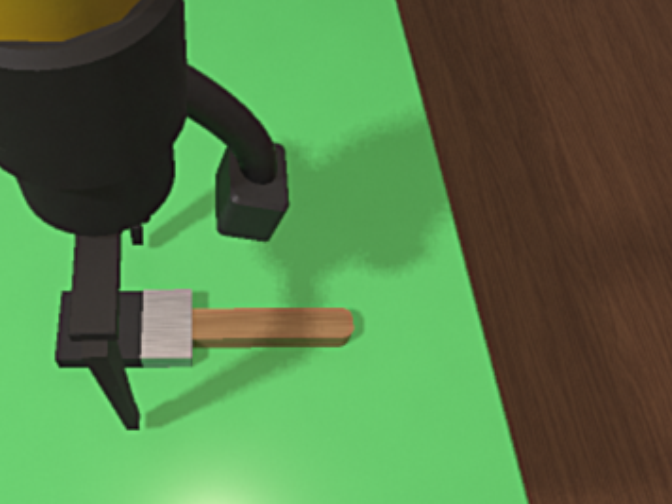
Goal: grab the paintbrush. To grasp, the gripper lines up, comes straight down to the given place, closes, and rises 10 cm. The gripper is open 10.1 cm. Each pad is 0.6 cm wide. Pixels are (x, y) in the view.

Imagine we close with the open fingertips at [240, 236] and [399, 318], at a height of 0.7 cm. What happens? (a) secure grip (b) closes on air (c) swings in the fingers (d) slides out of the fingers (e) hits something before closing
b
